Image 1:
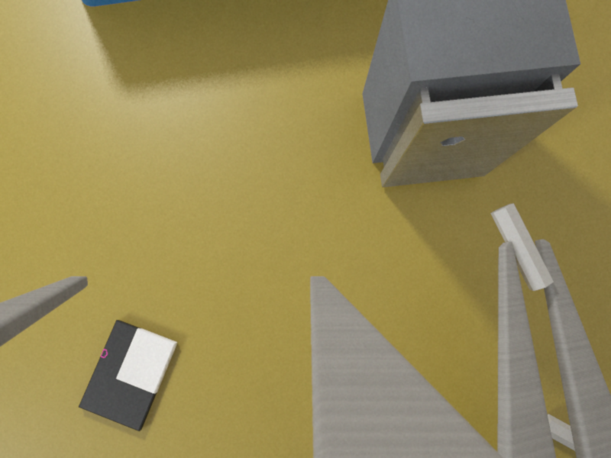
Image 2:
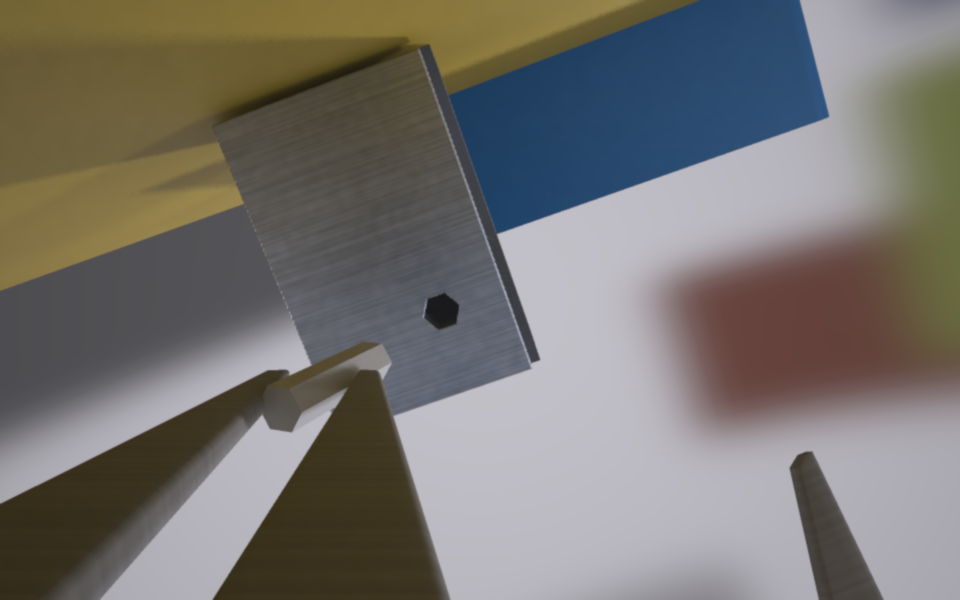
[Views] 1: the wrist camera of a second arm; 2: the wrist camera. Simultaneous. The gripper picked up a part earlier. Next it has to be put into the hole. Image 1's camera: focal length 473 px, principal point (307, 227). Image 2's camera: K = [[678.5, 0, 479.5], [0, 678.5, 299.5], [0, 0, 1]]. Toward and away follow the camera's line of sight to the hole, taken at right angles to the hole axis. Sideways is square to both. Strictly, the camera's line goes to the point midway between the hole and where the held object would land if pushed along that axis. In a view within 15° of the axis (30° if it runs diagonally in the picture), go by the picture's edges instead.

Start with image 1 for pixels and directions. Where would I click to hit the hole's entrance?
(452, 141)

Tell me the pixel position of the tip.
(501, 208)

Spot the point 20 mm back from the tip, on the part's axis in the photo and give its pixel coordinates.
(524, 252)

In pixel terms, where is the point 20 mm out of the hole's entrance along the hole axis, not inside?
(460, 187)

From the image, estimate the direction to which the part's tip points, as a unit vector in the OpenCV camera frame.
[-0.44, -0.90, 0.04]

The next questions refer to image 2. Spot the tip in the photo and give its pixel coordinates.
(373, 360)

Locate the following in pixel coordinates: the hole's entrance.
(441, 311)

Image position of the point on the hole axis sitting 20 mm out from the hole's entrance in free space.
(437, 327)

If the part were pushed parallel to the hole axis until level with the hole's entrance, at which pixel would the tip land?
(390, 330)

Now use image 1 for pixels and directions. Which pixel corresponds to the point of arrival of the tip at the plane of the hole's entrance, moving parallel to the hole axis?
(488, 137)

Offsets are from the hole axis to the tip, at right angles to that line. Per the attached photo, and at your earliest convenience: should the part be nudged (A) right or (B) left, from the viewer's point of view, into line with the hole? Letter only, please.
B

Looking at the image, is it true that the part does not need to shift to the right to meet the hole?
Yes

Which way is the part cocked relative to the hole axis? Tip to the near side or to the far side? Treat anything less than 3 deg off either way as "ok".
Near side

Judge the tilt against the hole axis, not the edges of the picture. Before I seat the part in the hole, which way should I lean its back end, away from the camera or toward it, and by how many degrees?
Toward the camera, by 14 degrees.

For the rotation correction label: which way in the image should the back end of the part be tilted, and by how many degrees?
Left, 15°

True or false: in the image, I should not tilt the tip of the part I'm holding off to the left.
True

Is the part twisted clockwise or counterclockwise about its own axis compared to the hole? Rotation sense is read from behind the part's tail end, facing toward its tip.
Clockwise
